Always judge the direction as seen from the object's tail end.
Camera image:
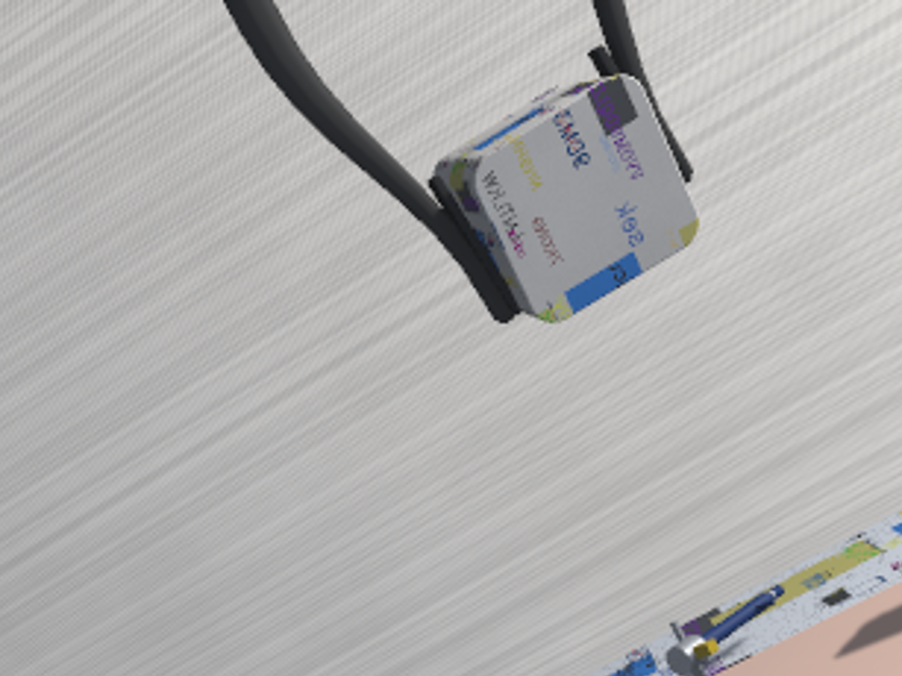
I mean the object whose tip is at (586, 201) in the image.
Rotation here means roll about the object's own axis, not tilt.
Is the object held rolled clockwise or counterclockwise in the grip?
Counterclockwise
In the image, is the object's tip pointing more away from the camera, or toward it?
Toward
